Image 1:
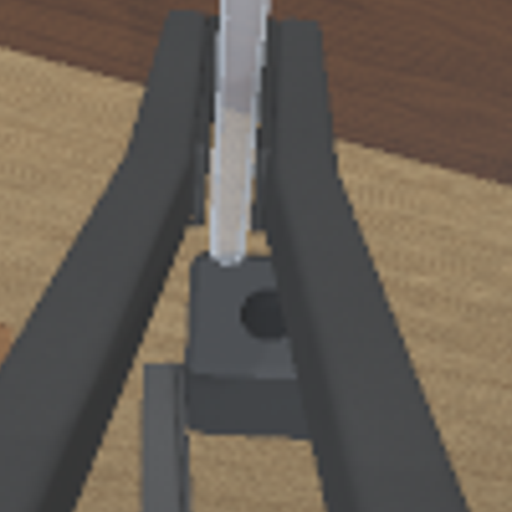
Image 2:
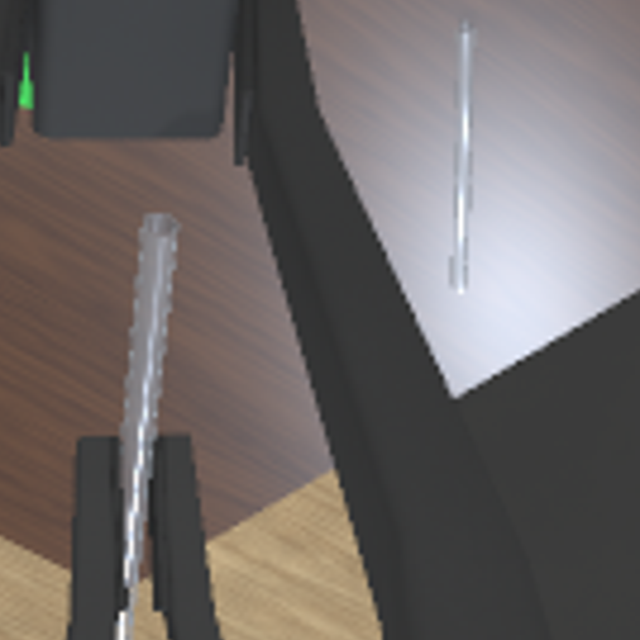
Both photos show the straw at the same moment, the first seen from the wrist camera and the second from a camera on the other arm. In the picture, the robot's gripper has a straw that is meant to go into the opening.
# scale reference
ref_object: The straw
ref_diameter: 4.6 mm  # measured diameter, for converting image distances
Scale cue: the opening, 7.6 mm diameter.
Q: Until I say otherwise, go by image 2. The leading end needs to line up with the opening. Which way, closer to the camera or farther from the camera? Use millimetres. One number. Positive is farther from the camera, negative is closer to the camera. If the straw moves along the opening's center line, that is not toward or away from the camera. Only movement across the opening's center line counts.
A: -2.1
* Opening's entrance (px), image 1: [268, 315]
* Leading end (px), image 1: [227, 248]
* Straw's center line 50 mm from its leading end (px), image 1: [238, 82]
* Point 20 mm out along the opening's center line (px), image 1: [275, 266]
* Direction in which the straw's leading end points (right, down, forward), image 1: [0.01, 0.41, 0.91]
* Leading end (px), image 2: [160, 224]
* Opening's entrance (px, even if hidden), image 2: [123, 99]
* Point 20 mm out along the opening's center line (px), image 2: [113, 219]
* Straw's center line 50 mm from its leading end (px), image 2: [134, 468]
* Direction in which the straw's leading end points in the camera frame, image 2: [0.04, -0.79, -0.62]
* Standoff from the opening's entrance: 22.2 mm
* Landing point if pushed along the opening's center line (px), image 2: [174, 93]
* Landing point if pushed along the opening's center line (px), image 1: [223, 303]
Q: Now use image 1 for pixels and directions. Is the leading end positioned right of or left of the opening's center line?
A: Left
